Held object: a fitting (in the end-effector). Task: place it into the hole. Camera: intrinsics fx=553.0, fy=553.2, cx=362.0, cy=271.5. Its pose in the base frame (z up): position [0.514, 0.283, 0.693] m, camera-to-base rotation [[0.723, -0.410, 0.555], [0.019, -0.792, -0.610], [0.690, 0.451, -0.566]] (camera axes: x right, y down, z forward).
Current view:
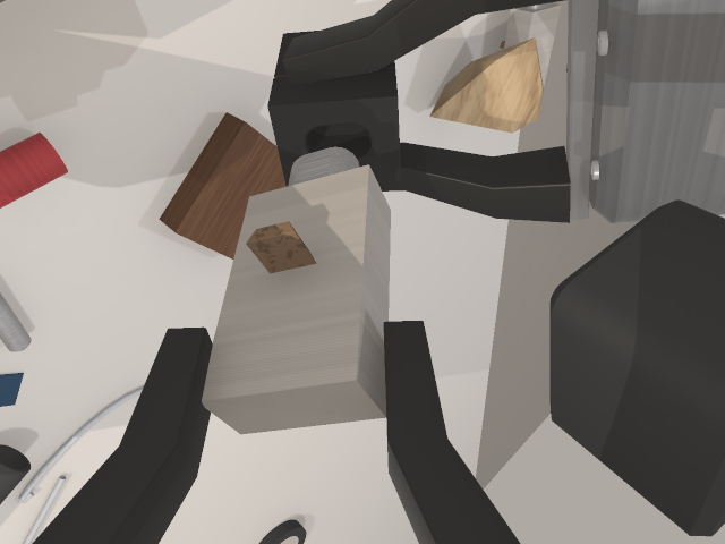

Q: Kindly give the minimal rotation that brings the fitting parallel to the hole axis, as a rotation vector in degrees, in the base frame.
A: [-3, 3, -2]

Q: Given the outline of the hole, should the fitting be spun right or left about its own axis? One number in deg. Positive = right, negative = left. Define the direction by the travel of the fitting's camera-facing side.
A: 16

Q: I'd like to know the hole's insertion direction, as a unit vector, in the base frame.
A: [0.68, 0.17, -0.72]
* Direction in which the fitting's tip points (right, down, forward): [0.05, -0.78, 0.62]
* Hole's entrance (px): (338, 145)
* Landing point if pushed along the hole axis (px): (327, 142)

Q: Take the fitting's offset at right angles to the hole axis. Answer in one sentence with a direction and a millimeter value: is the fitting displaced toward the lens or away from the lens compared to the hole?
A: It is displaced 0.7 mm toward the lens.

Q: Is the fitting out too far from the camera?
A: No

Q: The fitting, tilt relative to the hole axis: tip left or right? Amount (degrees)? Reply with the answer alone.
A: 2 degrees right

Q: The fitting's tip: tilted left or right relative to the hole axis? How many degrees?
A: 2 degrees right
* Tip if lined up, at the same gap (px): (337, 169)
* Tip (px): (325, 166)

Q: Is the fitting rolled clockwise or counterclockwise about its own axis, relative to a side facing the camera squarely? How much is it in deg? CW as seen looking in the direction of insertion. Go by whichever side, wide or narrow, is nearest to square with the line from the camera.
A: 30 degrees counterclockwise

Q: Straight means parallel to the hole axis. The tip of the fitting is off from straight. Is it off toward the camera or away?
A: toward

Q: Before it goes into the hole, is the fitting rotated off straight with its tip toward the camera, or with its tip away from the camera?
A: It's rotated with its tip toward the camera.

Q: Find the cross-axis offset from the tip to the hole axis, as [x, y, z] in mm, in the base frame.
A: [2.2, -0.9, 1.9]
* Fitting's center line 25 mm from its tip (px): (315, 239)

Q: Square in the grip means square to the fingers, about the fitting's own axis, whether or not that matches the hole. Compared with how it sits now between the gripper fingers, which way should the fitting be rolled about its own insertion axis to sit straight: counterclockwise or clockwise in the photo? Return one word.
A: clockwise

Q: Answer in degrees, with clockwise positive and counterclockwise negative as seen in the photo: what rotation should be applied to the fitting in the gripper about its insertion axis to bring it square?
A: +18°

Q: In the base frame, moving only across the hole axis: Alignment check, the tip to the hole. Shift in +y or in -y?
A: -y
